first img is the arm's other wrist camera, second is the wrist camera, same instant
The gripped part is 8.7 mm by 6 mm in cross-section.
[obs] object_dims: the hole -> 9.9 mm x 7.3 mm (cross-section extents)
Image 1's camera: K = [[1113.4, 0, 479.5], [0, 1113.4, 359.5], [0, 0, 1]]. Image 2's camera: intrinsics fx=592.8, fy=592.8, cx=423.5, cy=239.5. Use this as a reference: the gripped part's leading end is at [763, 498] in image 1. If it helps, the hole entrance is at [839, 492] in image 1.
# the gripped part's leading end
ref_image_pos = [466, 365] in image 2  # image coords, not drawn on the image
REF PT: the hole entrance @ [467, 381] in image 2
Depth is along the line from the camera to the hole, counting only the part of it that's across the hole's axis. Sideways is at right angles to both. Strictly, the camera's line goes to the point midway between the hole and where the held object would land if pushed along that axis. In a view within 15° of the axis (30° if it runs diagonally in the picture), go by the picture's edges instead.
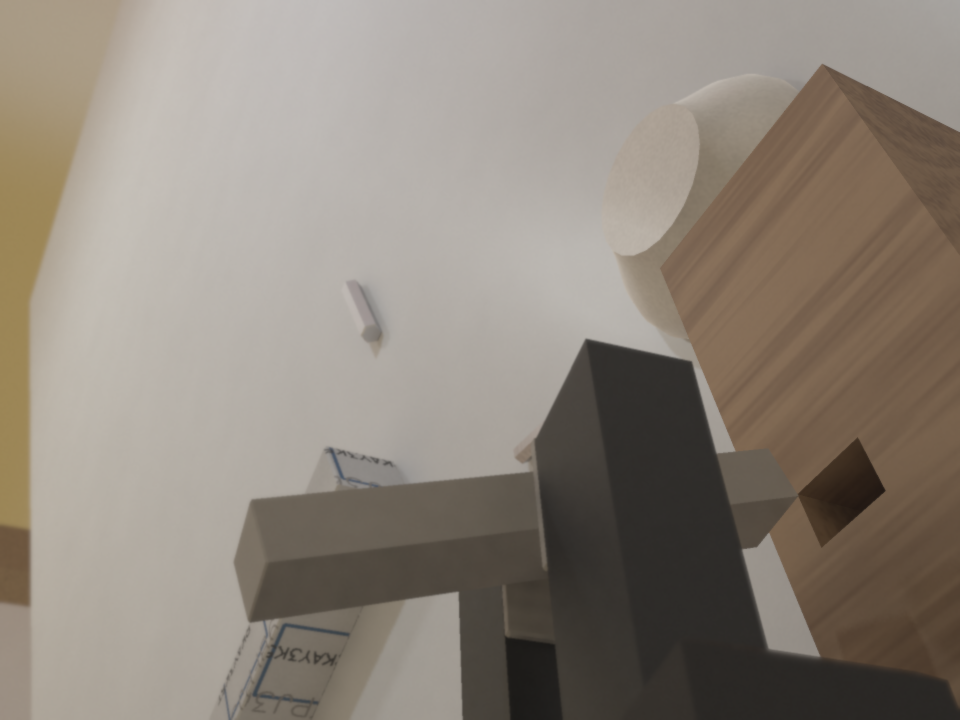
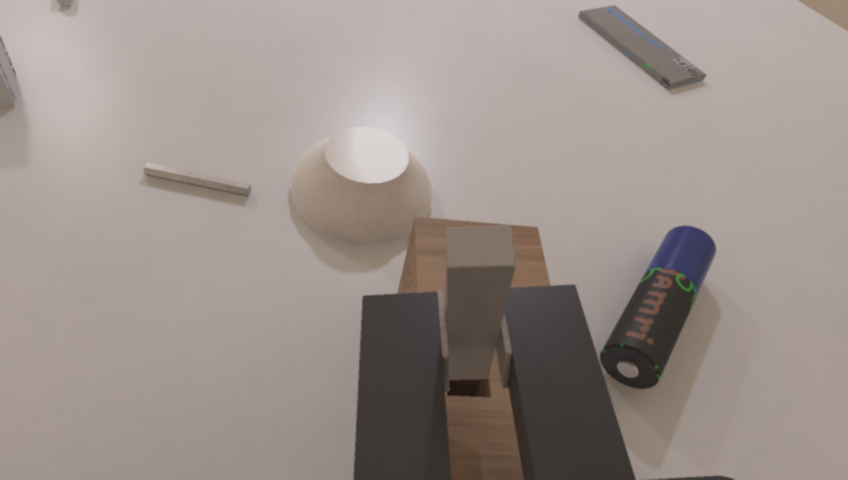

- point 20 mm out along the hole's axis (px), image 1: [690, 451]
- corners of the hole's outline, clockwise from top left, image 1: [797, 494], [857, 436], [885, 490], [821, 548]
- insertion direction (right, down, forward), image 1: [0.87, 0.25, 0.43]
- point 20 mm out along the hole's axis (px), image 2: [490, 333]
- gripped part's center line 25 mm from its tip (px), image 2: [471, 323]
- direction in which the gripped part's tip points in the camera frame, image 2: [0.03, 0.48, 0.88]
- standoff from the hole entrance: 8.9 mm
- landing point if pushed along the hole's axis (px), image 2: [457, 385]
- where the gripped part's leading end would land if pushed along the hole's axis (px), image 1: [827, 514]
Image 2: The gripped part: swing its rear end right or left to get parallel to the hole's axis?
right
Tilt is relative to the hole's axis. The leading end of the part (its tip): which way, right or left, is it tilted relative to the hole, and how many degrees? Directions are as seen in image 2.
Right, 4.8°
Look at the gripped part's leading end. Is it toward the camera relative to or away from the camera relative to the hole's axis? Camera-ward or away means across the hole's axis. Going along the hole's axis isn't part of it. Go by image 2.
toward
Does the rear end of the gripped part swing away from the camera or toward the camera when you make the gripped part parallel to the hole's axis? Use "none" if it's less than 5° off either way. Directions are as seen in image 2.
away
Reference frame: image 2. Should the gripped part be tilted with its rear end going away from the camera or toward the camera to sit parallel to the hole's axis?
away
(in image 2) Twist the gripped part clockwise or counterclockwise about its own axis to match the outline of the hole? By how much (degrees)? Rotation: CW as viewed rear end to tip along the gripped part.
counterclockwise, 0.4°
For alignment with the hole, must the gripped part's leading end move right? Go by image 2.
yes
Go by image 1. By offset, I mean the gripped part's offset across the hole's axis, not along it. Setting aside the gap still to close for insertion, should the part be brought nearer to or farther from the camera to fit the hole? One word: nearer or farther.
nearer
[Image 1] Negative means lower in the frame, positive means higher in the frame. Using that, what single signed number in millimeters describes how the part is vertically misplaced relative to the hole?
-2.6 mm
